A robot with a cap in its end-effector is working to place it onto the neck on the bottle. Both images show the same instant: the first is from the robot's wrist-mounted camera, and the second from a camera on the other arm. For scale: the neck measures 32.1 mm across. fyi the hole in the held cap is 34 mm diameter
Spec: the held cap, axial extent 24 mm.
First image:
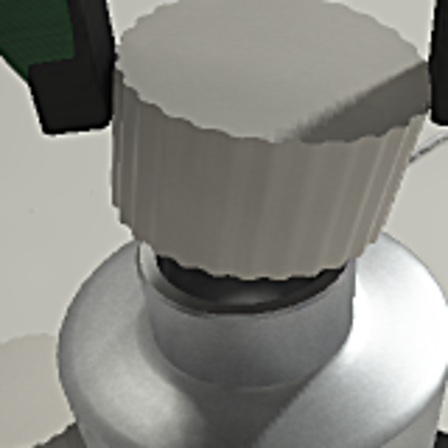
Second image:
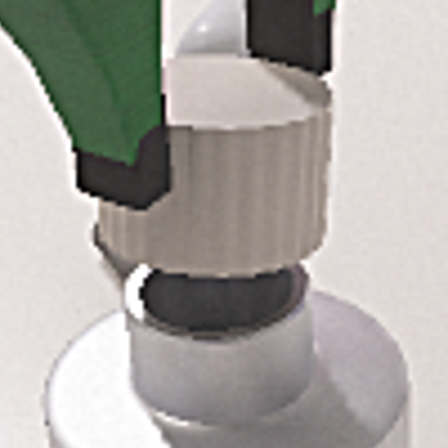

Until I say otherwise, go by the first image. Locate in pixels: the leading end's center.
(251, 190)
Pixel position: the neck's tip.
(245, 243)
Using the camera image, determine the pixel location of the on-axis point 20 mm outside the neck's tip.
(236, 144)
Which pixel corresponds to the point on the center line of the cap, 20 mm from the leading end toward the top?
(272, 83)
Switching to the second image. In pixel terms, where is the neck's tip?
(216, 286)
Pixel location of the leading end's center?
(211, 229)
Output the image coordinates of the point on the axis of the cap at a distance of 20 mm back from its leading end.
(215, 115)
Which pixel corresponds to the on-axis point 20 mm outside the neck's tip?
(207, 183)
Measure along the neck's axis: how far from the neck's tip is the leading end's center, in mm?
10 mm
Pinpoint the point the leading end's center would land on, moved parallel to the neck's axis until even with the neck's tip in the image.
(216, 281)
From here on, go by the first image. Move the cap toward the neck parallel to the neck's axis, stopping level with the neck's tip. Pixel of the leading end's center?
(254, 238)
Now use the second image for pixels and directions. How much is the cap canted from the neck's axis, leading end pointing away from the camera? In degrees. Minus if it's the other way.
-8
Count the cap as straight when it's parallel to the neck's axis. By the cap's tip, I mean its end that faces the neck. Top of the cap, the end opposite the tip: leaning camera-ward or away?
Away
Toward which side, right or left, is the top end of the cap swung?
right
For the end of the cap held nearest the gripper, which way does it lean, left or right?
right
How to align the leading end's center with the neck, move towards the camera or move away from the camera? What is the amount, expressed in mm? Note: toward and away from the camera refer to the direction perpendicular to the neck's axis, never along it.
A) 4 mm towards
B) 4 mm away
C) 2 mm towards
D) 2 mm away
C
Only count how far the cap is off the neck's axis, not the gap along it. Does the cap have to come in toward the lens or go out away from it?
in
